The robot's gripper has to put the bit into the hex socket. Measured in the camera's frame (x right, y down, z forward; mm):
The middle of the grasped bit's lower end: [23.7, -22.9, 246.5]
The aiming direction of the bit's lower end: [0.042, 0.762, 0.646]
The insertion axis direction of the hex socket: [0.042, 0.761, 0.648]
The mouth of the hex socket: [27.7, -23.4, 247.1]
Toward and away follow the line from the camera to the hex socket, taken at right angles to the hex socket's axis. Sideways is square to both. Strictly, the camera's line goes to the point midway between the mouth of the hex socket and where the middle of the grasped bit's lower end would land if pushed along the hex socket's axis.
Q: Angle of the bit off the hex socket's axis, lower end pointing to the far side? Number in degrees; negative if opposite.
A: -0.1
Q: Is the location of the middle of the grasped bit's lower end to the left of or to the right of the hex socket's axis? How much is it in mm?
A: Left, 3.9 mm
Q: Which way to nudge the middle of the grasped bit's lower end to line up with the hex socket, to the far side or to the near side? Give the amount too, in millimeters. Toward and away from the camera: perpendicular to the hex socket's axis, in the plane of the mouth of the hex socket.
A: Far side, 1.2 mm
